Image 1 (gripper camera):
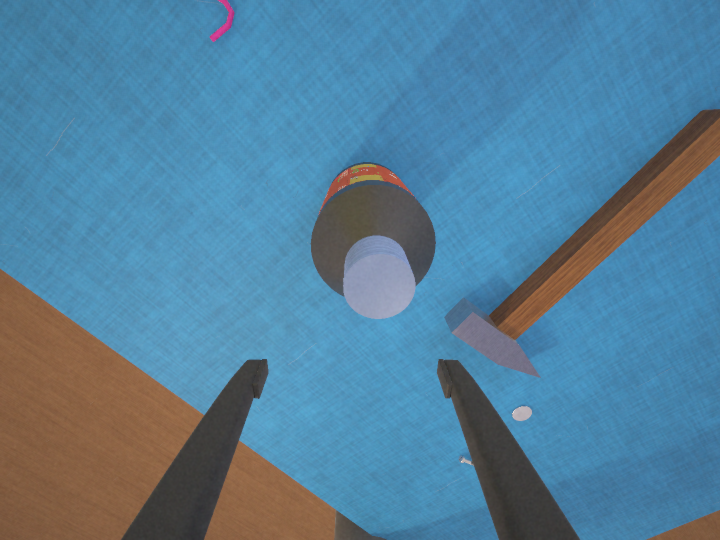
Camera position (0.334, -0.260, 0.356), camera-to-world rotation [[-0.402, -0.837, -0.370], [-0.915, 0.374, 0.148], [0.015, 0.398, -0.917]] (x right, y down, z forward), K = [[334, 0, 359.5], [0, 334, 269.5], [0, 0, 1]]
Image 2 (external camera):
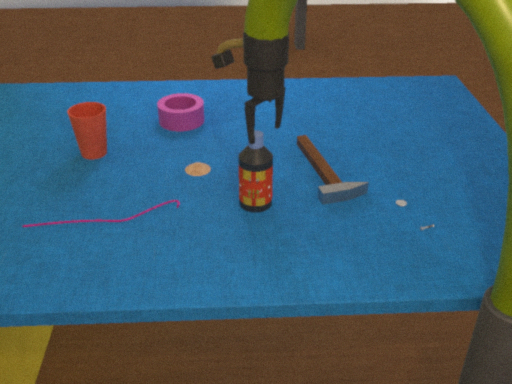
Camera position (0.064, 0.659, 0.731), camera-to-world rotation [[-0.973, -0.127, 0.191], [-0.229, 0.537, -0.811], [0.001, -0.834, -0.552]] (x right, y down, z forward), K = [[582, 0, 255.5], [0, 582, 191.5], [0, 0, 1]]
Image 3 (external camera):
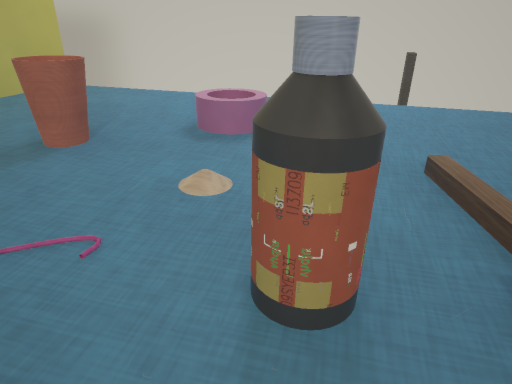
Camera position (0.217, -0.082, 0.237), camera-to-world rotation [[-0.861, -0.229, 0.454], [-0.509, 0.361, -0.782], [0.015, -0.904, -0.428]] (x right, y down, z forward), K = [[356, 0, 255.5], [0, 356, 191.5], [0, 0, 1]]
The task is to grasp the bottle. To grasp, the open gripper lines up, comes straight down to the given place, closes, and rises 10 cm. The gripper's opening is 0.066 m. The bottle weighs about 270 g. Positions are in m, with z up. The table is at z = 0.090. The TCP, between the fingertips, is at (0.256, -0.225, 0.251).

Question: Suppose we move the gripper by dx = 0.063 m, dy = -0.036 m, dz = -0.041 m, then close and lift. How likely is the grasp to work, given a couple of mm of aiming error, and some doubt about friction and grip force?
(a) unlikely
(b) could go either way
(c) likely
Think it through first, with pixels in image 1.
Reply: Open fingertips: (291, 161) and (449, 162)
Their height above the table: 0.120 m
Way in: clear.
Between the pads: nothing. They close 0.020 m to the side of it.
Answer: a

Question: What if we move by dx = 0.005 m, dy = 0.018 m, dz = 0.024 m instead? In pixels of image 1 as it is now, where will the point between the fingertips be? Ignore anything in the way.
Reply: (296, 422)

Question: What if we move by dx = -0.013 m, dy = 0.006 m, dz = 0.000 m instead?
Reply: (352, 394)
